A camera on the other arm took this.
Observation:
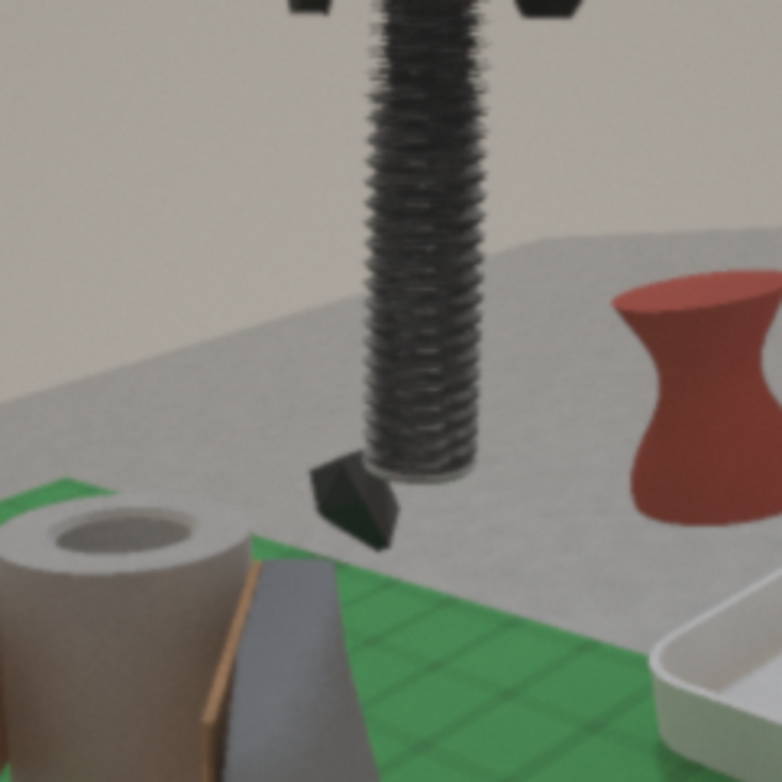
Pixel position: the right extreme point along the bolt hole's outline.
[191, 527]
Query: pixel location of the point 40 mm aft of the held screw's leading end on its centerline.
[428, 50]
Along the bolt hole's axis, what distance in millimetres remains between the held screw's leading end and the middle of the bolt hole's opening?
3.7 mm
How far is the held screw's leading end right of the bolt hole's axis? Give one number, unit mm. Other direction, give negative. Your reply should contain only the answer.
28.8
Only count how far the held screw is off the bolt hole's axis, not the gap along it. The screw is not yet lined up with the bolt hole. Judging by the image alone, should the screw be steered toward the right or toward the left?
Toward the left
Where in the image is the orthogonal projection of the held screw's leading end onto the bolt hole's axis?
[122, 491]
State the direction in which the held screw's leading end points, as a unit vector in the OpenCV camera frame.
[-0.02, 0.94, 0.34]
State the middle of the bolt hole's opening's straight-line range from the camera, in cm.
11.5 cm
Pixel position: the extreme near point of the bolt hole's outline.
[115, 551]
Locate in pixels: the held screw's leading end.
[419, 464]
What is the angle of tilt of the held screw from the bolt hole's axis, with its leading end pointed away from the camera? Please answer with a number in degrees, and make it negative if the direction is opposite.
6.1
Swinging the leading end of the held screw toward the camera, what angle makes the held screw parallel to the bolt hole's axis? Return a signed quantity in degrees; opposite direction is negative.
6.1
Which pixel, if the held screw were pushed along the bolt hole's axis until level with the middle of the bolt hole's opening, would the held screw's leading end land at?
[419, 500]
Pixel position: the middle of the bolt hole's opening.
[124, 529]
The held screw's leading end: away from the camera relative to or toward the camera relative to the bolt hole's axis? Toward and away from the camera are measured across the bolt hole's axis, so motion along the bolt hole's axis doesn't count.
away
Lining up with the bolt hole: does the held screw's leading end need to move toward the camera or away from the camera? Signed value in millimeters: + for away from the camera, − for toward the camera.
-6.7
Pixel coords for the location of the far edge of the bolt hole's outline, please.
[131, 509]
